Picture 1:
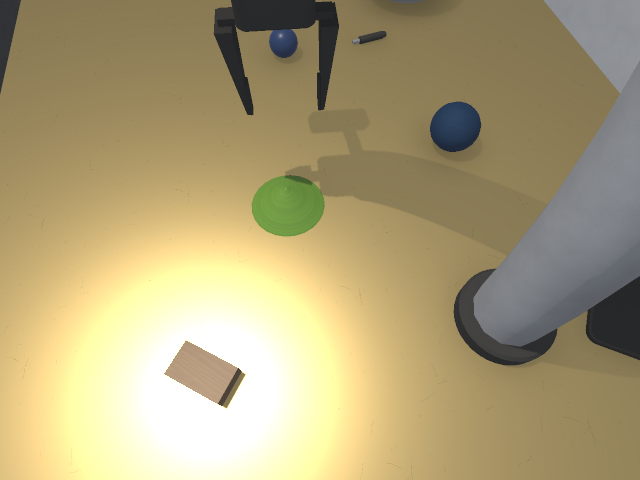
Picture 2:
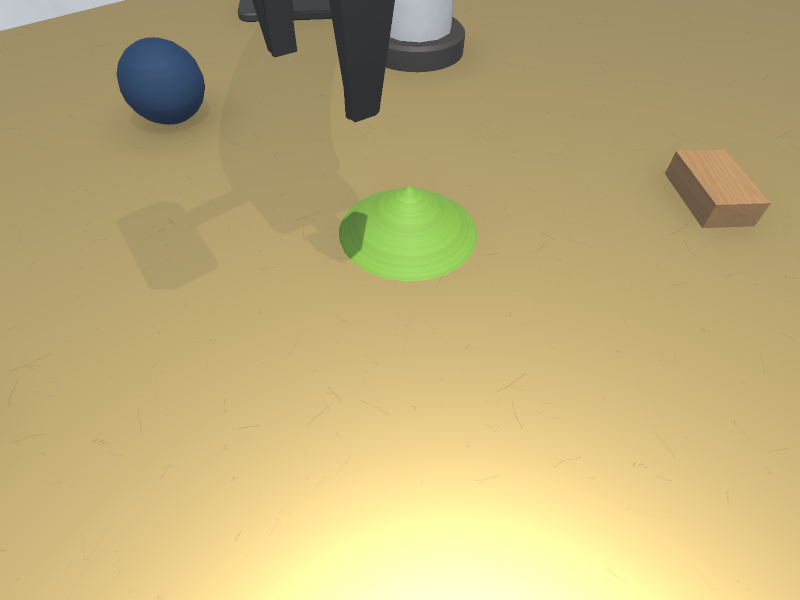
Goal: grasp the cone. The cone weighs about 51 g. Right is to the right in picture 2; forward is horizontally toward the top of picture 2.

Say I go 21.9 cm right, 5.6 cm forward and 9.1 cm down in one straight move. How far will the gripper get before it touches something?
About 22.0 cm
